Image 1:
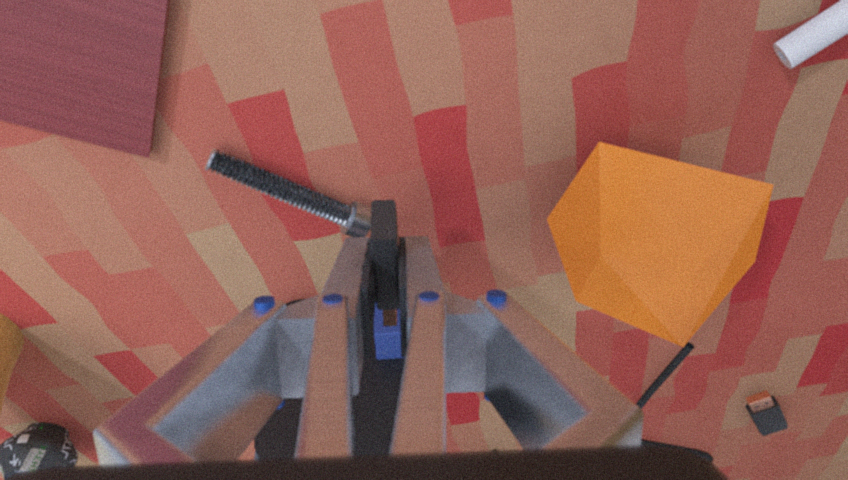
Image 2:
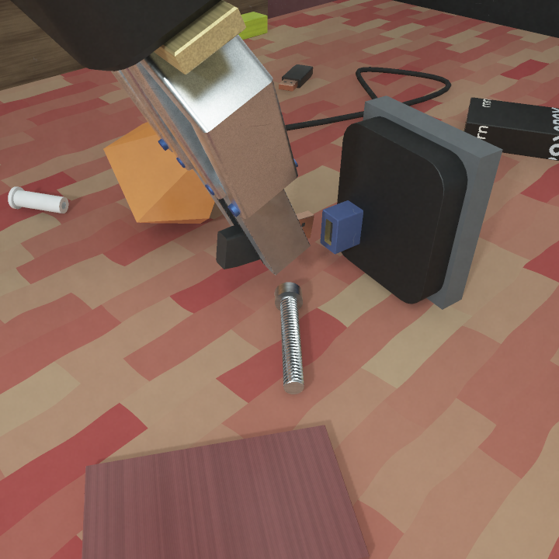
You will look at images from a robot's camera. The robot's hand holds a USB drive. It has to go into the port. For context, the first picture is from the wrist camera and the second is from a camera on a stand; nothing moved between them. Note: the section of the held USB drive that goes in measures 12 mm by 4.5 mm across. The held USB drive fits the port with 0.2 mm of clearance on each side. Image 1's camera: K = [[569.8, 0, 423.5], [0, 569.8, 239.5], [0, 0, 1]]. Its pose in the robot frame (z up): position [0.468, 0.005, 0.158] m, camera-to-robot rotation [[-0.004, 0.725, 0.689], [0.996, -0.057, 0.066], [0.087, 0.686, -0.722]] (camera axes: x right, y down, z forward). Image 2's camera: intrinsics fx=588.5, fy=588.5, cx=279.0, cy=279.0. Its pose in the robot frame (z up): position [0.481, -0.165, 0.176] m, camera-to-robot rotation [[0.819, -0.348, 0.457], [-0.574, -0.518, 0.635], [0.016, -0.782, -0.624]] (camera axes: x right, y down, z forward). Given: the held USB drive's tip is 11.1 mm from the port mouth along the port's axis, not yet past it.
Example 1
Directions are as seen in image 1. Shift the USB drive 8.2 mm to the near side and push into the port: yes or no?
No. That move goes the wrong way. Tilt the USB drive's rear end 5.2° to the far side, pivoting on its tip. Twist it 2.6° counterclockwise, as seen from its rear end. Move the USB drive 8.2 mm to the far side. Then guide it straight in.
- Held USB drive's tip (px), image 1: (390, 310)
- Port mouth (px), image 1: (389, 312)
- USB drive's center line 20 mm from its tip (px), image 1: (387, 274)
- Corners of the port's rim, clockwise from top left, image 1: (382, 300), (395, 299), (397, 325), (383, 326)
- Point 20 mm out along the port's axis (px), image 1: (387, 275)
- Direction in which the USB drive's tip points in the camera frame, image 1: [0.00, 0.66, 0.75]
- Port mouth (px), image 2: (328, 232)
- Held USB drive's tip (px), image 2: (309, 224)
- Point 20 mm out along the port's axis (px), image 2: (293, 246)
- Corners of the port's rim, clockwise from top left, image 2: (326, 218), (332, 223), (330, 246), (324, 240)
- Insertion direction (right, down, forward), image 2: [0.82, -0.35, 0.46]
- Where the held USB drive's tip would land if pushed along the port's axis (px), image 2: (329, 216)
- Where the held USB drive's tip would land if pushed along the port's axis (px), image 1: (391, 330)
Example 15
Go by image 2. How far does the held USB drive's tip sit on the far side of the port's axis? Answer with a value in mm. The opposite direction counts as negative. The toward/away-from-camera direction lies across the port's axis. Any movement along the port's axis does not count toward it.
-5.1
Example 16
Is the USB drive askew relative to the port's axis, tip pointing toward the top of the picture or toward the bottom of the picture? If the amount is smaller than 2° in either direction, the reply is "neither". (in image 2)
Down
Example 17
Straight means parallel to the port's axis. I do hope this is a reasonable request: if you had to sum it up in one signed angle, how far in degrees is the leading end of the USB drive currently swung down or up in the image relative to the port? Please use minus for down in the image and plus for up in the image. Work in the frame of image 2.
-3.5°
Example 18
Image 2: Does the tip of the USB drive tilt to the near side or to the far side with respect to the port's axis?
Far side
